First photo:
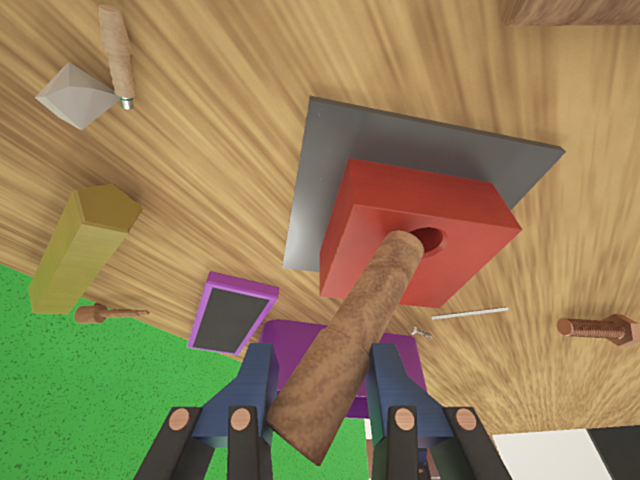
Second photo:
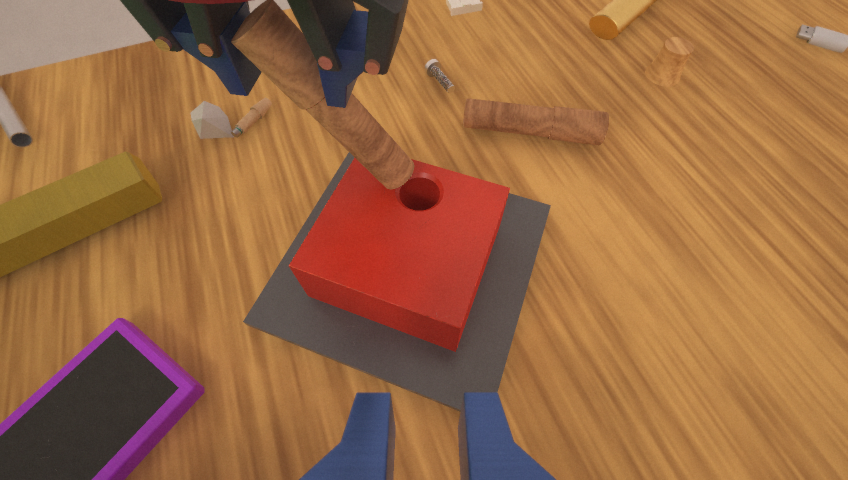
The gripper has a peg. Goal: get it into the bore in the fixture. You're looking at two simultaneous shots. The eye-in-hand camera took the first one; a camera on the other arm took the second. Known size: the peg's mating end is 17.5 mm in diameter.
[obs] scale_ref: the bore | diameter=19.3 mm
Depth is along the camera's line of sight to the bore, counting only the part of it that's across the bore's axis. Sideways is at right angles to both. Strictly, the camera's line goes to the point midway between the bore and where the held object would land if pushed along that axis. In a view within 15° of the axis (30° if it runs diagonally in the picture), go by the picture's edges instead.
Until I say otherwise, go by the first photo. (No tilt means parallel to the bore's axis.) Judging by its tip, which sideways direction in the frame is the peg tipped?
Right
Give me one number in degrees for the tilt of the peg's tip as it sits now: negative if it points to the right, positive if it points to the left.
-30°
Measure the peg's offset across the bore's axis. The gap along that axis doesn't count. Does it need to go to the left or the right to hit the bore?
right
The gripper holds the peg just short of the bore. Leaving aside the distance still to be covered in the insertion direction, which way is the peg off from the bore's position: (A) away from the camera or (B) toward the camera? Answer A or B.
B
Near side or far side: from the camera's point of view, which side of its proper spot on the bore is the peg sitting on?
Near side
